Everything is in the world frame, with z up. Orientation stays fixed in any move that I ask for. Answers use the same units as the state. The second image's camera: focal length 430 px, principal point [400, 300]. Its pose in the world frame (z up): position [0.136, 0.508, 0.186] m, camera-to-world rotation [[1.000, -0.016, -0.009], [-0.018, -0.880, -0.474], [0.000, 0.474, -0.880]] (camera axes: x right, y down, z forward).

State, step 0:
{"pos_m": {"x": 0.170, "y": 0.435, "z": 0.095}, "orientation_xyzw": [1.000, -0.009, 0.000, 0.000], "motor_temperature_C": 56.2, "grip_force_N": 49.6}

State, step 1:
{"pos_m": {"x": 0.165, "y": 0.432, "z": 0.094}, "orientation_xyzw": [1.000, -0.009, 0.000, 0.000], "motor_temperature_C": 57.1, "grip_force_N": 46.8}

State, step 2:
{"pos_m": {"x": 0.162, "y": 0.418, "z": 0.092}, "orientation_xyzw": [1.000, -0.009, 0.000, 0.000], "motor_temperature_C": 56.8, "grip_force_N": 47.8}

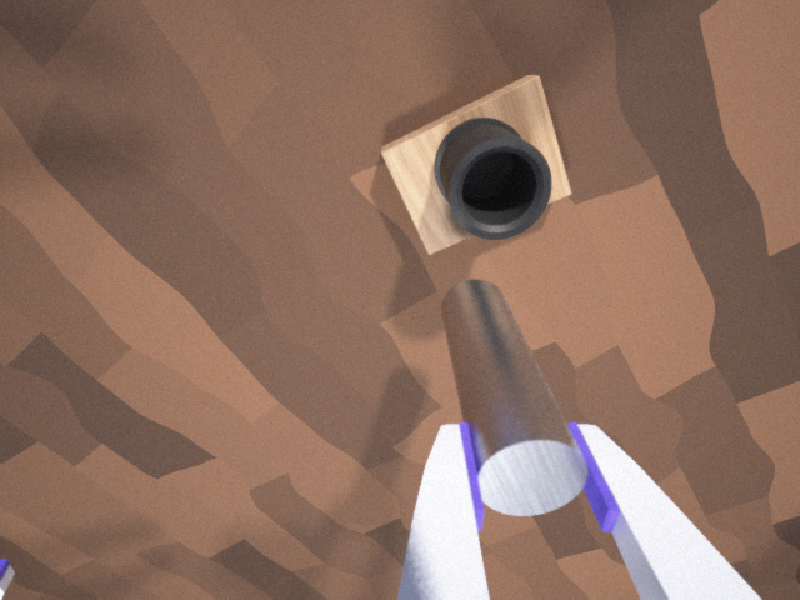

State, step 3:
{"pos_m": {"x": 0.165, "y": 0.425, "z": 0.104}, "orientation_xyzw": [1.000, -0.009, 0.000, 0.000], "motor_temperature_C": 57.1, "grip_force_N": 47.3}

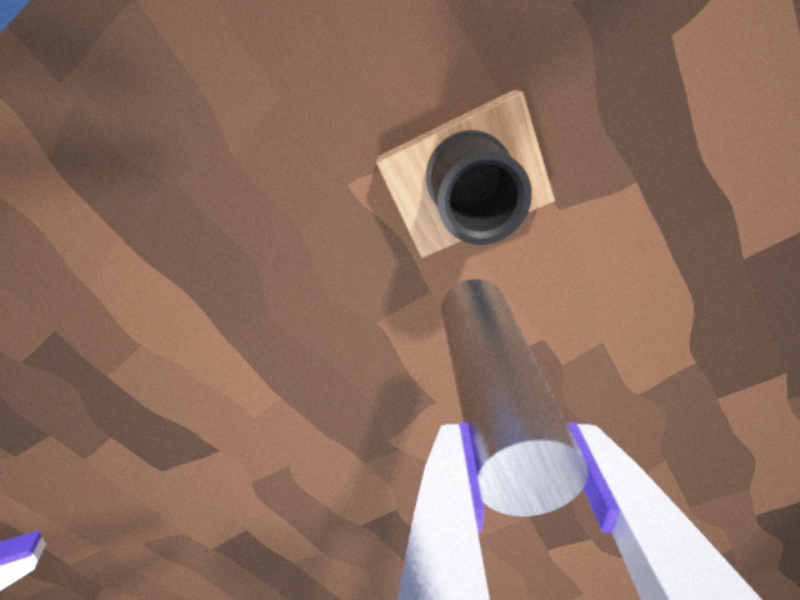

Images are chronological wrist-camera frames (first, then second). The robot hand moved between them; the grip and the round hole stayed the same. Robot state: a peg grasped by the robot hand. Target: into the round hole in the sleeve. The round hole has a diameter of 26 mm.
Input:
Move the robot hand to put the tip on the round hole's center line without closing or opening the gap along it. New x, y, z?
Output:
{"x": 0.169, "y": 0.464, "z": 0.104}

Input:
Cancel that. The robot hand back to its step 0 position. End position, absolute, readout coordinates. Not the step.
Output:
{"x": 0.170, "y": 0.435, "z": 0.095}

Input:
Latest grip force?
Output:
47.3 N
